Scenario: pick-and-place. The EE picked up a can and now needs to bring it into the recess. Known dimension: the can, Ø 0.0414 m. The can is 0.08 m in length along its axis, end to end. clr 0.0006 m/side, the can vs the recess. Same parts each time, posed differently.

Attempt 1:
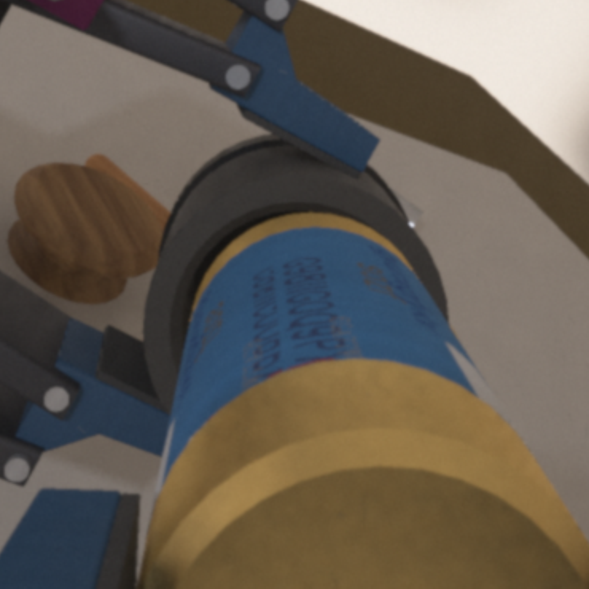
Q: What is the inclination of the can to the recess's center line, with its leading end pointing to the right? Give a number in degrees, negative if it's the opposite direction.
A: 0

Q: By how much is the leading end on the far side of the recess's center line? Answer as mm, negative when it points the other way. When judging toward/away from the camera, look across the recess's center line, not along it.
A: -2

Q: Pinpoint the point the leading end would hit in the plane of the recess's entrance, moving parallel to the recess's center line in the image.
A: [307, 314]

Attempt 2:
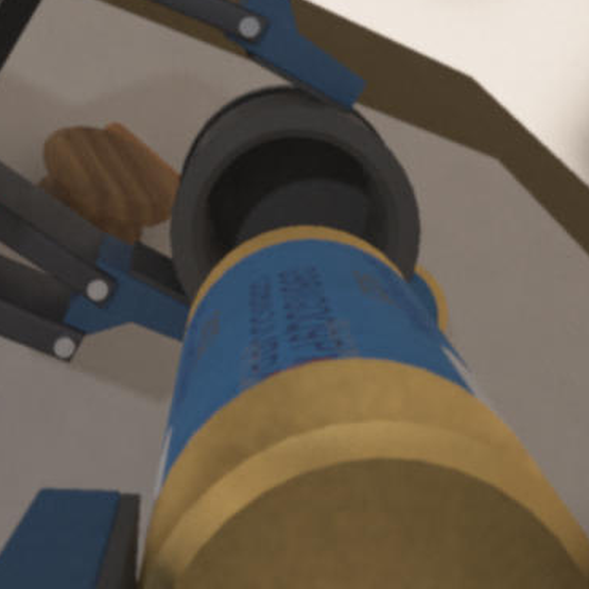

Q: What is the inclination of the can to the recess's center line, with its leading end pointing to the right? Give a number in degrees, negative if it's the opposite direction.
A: -1

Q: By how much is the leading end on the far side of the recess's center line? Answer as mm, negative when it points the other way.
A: 9

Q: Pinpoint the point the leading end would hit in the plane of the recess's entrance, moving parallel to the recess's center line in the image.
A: [293, 272]

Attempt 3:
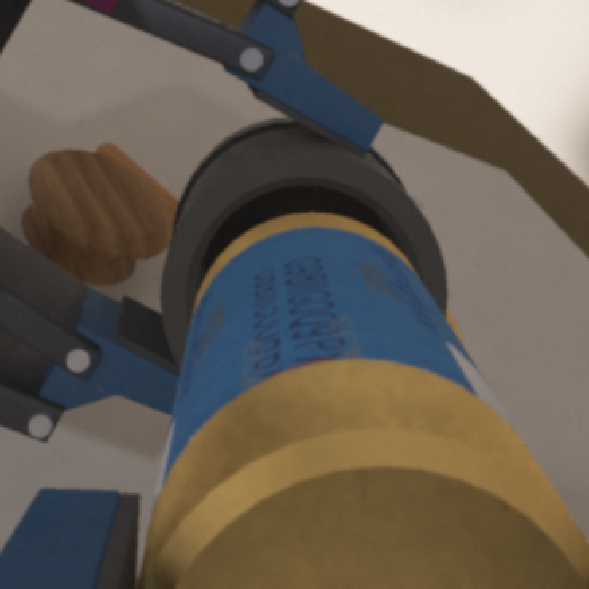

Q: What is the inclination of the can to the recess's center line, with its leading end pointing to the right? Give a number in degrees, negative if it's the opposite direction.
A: 0

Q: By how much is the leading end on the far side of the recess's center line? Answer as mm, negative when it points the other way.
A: 0

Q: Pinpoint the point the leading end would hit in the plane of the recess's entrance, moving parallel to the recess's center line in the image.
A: [304, 296]

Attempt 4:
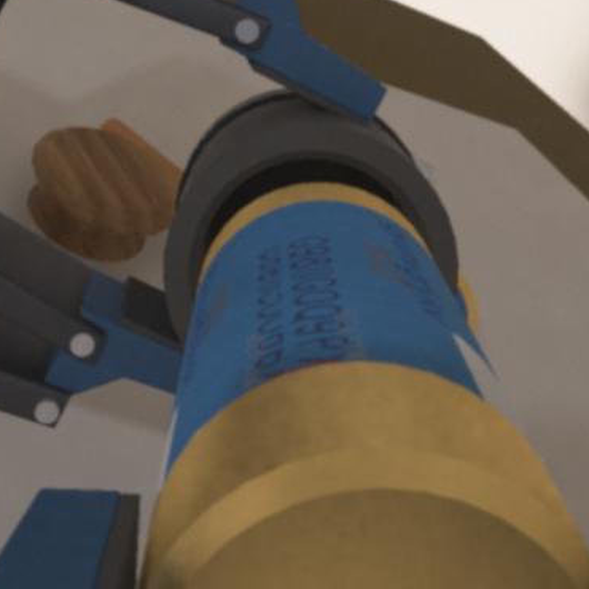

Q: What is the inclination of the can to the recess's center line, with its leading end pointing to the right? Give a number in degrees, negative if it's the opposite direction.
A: 1

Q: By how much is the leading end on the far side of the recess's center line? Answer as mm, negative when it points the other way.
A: 0

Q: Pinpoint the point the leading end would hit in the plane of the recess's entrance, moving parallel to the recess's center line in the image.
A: [313, 271]
